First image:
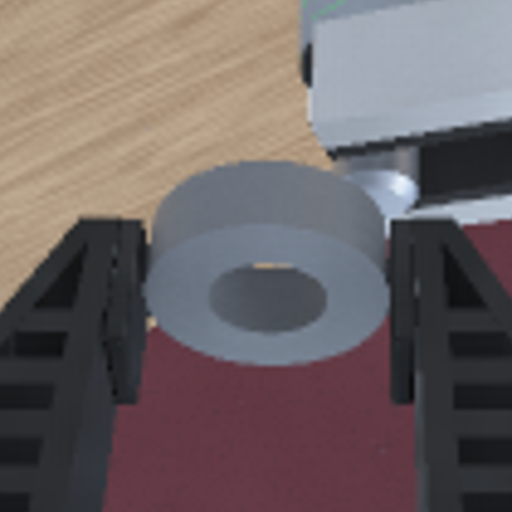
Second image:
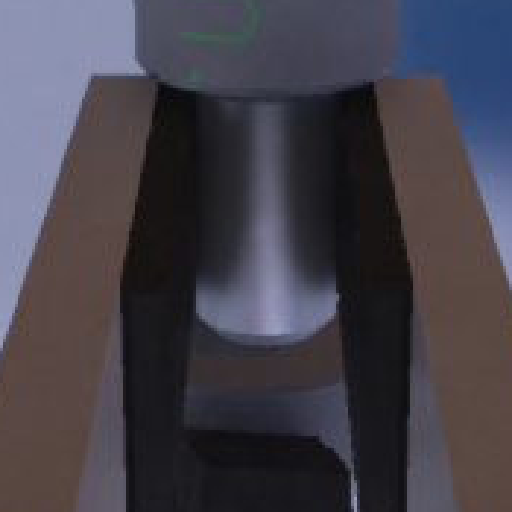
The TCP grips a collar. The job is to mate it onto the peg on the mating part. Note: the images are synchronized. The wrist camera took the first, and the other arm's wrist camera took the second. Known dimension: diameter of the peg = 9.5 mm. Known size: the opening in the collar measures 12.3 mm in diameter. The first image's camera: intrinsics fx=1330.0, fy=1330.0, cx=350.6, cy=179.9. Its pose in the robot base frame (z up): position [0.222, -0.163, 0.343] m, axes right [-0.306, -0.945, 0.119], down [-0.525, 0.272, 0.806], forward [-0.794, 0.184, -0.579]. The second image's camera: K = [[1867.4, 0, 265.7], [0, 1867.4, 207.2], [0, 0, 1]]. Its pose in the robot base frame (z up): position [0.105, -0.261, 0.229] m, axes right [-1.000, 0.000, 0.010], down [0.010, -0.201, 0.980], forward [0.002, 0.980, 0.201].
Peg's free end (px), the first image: [374, 204]
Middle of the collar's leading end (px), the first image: [270, 234]
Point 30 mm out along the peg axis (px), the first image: [377, 468]
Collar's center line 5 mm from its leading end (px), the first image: [268, 273]
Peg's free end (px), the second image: [266, 326]
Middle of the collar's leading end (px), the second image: [214, 324]
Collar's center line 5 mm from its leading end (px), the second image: [208, 387]
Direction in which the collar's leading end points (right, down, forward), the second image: [0.09, -0.95, -0.29]
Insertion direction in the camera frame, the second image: [0.00, -0.95, -0.32]
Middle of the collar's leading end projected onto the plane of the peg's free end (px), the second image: [214, 273]
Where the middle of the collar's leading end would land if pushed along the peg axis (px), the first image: [271, 202]

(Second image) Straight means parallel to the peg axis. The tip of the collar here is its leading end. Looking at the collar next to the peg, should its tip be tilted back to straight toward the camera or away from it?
Its tip should be tilted back toward the camera.

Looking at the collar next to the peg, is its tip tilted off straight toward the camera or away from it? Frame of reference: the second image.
Its tip is tilted off away from the camera.

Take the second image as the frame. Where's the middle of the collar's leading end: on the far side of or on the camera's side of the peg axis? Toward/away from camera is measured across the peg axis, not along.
Far side

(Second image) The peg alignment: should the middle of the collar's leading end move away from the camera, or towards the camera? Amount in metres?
0.0104 m towards

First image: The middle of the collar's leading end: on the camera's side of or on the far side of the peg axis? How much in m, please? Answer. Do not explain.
0.0002 m to the camera's side

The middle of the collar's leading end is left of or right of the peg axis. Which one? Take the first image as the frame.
Left
